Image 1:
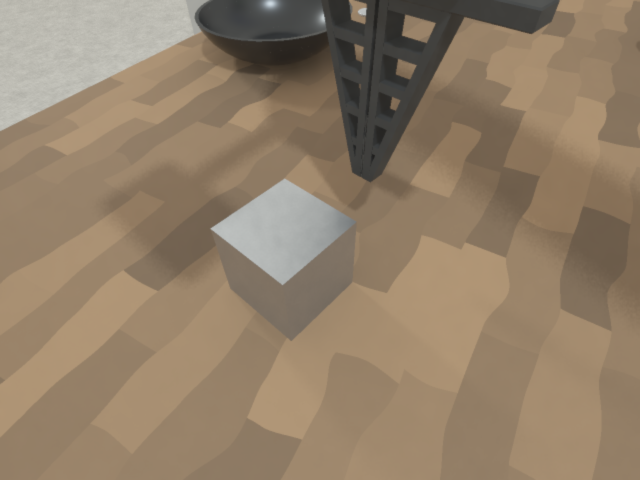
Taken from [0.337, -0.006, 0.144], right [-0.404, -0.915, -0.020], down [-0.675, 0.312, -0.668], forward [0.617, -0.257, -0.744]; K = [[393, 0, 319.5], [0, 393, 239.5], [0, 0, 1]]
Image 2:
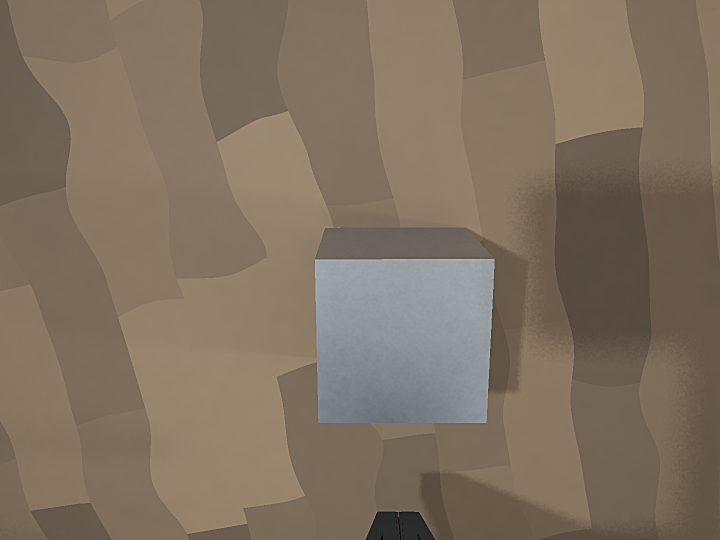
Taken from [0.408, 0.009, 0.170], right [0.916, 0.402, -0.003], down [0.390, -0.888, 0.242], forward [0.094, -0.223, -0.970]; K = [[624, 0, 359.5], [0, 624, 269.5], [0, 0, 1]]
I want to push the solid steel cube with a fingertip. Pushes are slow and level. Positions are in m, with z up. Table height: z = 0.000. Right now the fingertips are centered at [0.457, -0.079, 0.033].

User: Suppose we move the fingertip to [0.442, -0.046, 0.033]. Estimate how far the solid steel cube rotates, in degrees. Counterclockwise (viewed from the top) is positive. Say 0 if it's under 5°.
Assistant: 0

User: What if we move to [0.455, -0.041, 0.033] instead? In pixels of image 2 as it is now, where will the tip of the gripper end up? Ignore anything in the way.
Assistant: [457, 392]

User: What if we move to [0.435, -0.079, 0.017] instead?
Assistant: [321, 459]

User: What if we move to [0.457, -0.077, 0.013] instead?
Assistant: [397, 473]

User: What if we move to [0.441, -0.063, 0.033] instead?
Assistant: [366, 447]
